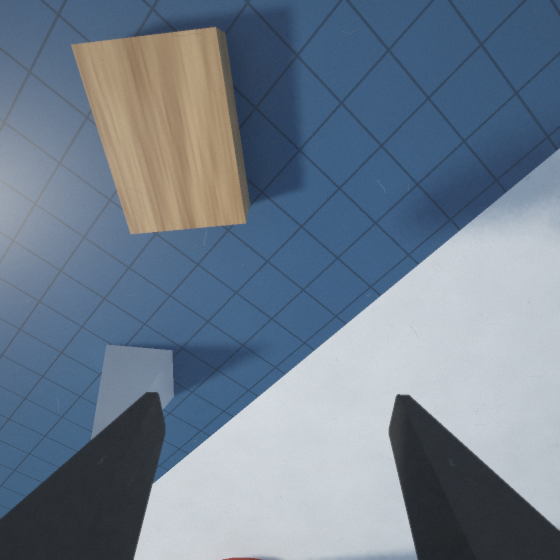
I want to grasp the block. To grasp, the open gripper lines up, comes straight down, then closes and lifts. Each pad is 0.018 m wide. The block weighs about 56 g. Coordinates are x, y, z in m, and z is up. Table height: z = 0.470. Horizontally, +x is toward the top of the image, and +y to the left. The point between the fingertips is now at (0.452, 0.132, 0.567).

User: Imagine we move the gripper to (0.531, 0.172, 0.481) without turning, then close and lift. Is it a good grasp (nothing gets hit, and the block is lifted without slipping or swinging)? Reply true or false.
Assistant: true

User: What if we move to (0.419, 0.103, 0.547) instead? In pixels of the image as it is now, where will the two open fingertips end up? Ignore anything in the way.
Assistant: (262, 428) and (441, 430)

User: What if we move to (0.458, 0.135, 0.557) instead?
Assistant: (160, 374) and (379, 376)
